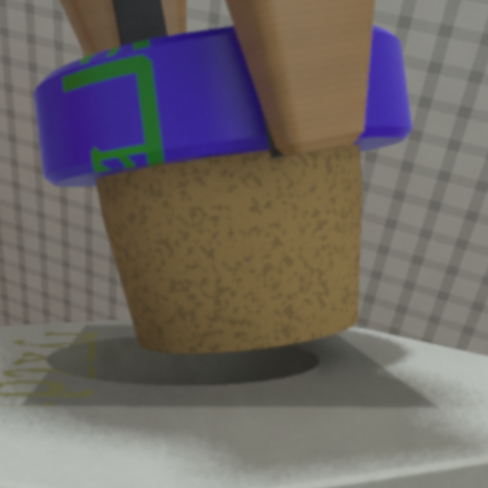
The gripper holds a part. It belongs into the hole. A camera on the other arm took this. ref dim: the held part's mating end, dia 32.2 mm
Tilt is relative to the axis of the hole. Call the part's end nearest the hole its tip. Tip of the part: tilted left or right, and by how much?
Right by 7°
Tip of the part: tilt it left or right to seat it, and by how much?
Left by 7°
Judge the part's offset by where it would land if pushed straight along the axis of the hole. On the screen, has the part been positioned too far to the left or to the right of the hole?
It has been positioned too far to the right.
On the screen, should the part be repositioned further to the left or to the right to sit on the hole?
It should be repositioned further to the left.
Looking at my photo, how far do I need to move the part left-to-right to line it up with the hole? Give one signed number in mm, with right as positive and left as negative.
-7.8 mm
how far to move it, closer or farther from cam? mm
closer, 3.3 mm
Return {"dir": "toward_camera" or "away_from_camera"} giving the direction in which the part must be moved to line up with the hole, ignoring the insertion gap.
{"dir": "toward_camera"}
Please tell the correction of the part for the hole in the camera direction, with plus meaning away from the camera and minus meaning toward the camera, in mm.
-3.3 mm
